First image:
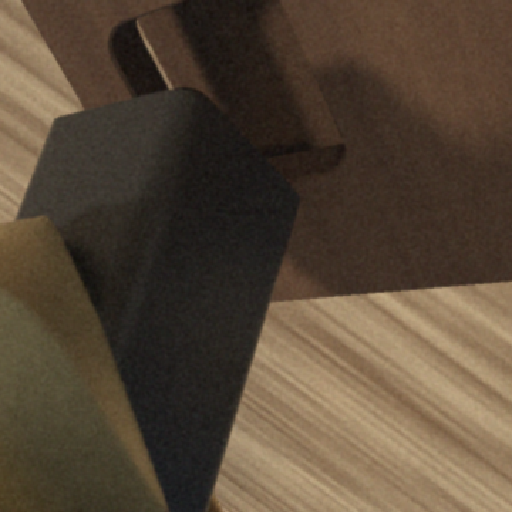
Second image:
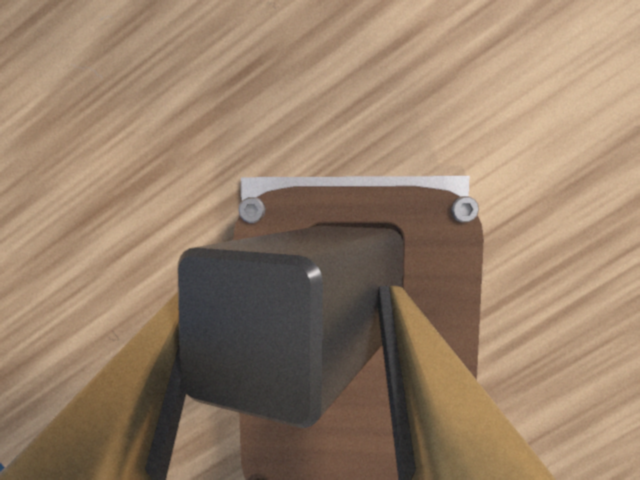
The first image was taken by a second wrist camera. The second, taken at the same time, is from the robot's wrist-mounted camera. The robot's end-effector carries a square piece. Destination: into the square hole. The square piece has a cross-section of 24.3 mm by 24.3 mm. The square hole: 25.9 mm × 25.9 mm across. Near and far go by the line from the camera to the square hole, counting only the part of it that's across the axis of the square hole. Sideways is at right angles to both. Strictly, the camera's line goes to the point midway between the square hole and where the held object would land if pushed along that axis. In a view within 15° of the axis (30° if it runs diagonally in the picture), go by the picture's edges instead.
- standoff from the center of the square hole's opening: 0.0111 m
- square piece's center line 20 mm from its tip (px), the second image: [320, 294]

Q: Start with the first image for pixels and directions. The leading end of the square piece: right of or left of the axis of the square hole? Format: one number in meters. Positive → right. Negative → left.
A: -0.0001
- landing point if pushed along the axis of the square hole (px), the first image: [218, 104]
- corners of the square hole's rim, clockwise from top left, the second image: [305, 223], [403, 223], [401, 318], [306, 317]
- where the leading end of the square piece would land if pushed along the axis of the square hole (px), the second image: [352, 267]
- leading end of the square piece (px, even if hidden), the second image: [353, 276]

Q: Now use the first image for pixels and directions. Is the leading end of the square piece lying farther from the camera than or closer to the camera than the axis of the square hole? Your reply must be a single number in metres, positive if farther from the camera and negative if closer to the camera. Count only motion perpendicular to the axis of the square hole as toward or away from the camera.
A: 0.0012

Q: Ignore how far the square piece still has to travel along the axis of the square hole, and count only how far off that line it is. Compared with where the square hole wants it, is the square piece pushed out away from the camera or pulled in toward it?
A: Pushed out

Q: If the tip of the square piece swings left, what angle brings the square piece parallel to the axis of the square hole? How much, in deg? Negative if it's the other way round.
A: -17.4

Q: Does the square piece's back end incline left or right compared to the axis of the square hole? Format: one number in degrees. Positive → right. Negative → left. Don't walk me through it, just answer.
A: 17.4
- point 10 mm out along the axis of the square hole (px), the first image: [187, 145]
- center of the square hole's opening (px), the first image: [223, 99]
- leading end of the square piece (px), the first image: [178, 155]
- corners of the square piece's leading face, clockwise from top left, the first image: [56, 116], [195, 83], [300, 194], [164, 212]
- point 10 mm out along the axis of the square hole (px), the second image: [355, 280]
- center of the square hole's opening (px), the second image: [354, 271]

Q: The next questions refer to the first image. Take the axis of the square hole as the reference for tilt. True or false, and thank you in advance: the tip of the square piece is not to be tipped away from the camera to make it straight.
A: False
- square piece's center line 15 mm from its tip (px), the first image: [141, 264]
